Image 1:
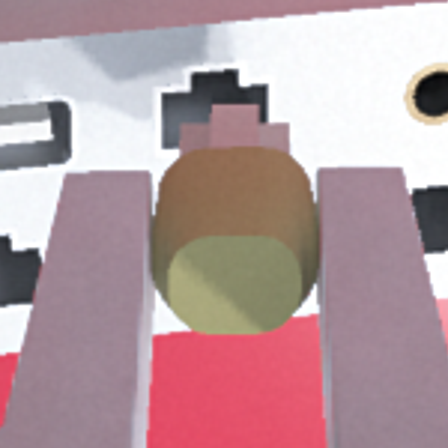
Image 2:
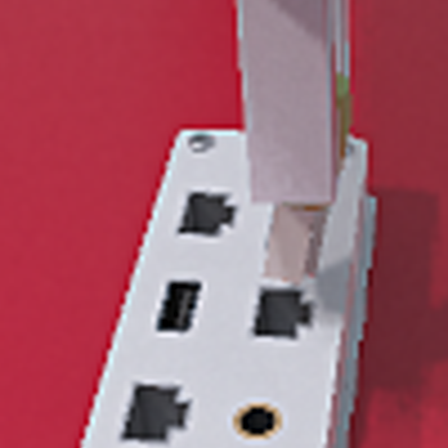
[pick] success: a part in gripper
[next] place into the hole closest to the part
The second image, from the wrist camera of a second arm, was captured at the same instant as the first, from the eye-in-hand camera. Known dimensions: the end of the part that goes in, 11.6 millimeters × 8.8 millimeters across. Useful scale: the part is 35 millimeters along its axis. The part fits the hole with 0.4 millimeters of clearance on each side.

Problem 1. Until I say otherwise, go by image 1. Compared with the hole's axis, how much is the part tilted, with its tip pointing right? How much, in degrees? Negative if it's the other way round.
8
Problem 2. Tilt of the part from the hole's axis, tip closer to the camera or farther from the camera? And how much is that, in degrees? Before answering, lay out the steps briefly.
Tip at x=235, y=152
30 mm back along its center line: x=234, y=264
If it were straight, that would be at x=301, y=305
The difference has a component of 58.6 px closer to the camera
At about 8.95 px/mm, that's 58.6 / 8.95 = 6.5 mm
Its rear end leans asin(6.5 / 30) = 13° that way, so its tip points farther from the camera
Final answer: 13° farther
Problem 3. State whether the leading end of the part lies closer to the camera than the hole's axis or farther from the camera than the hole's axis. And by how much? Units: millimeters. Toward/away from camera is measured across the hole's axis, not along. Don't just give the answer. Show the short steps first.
Image 1: tip at x=235, y=152, hole at x=215, y=116
Image 2: tip at x=285, y=265, hole at x=278, y=312
Let g be the gap along the axis, d the offset away from image 1's camera, and s the offset to the right in image 1
s ≈ 0.5 mm
In image 1 it looks 4.4 mm out along the axis: 0.5 g + 0.87 d = 4.4
In image 2 it looks 8.1 mm out along the axis: 0.73 g - 0.14 d - 0.66 s = 8.1
Solving: g = 11.3 mm, d = -1.4 mm
Final answer: 1.4 mm closer
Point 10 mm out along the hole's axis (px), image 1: x=233, y=159
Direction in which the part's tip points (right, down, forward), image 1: [-0.03, -0.19, 0.98]
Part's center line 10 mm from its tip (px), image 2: x=294, y=214
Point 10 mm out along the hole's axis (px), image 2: x=276, y=270
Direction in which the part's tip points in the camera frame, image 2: [-0.19, 0.82, 0.54]
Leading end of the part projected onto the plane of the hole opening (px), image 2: x=286, y=312
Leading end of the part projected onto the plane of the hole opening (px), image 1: x=215, y=104
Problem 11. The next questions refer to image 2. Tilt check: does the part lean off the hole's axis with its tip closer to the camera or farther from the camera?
Closer
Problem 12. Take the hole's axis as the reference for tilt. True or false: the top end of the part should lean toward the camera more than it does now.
True
